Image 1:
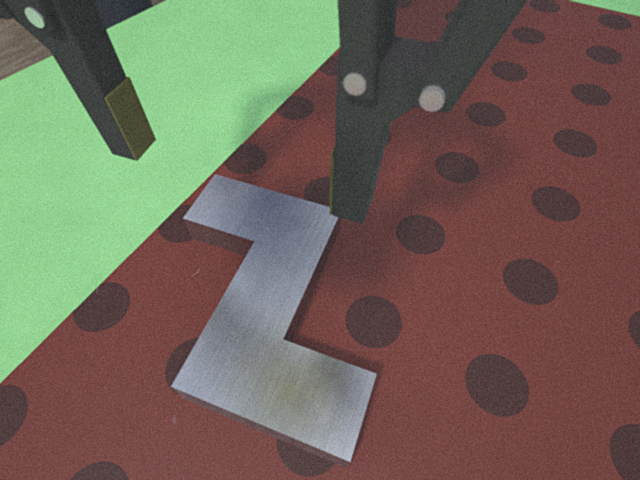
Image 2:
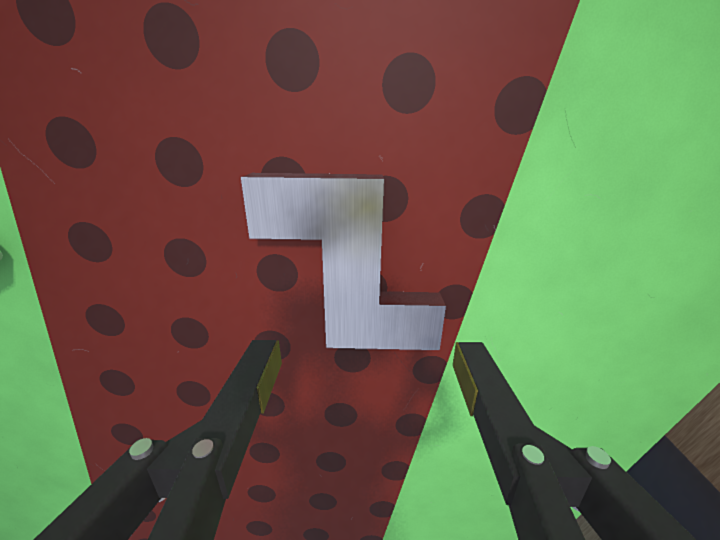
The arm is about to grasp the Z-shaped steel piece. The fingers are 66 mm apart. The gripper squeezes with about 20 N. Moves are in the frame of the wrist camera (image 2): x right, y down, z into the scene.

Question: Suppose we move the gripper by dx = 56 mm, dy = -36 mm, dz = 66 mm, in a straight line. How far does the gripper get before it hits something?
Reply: About 67 mm
